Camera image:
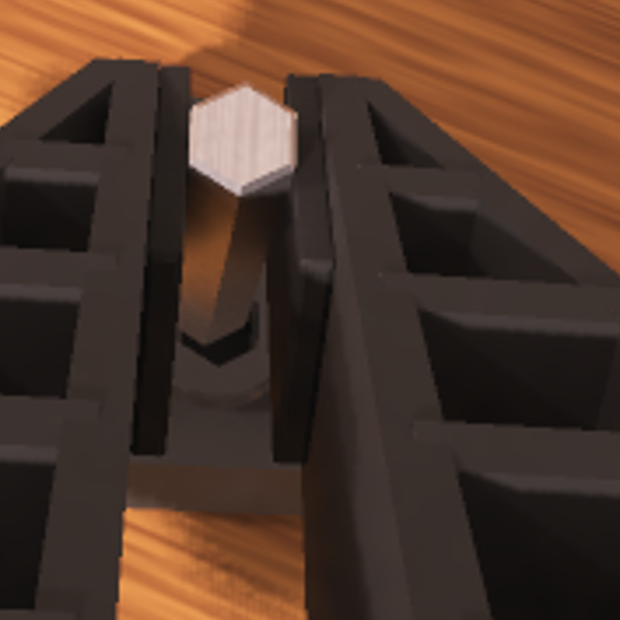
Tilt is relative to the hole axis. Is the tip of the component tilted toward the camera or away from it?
away
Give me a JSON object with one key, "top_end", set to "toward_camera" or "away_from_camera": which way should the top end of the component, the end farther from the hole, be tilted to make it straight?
{"top_end": "away_from_camera"}
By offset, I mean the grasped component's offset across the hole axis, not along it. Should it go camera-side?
No.
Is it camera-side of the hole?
Yes.
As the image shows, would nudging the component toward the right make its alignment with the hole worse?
No
